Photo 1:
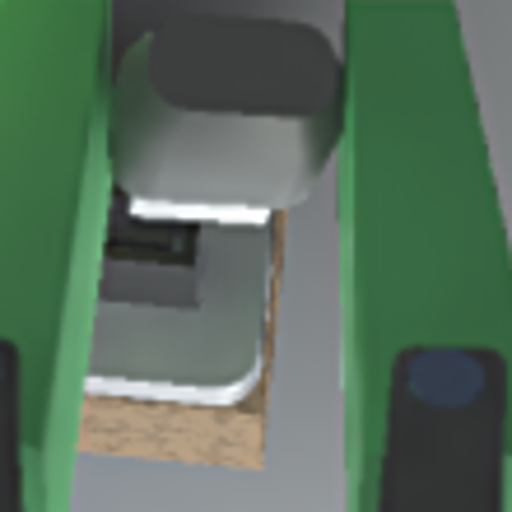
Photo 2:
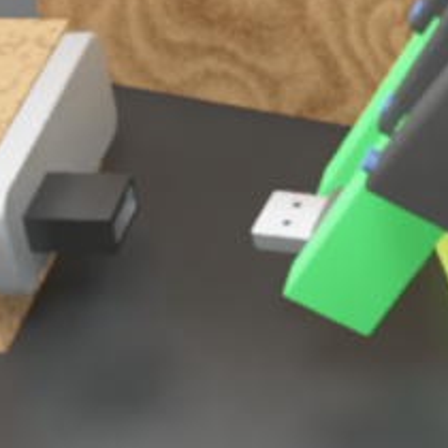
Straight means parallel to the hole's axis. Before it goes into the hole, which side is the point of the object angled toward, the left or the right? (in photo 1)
It's angled toward the left.
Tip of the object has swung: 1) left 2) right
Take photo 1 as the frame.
1
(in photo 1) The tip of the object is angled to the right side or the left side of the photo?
It is angled to the left side.
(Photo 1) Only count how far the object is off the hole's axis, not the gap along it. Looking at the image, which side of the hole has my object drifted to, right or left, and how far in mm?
Right, 7 mm
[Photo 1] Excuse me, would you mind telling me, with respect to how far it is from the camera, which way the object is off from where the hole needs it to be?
Too near the camera
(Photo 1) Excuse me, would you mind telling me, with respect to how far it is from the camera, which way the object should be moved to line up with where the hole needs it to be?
Farther from the camera
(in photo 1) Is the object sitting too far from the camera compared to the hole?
No
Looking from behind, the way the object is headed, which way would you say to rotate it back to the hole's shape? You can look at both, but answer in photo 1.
Clockwise.
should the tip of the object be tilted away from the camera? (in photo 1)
no
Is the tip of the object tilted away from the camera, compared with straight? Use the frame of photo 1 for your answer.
Yes
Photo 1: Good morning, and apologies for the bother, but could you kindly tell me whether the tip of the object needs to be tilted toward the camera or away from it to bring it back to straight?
Toward
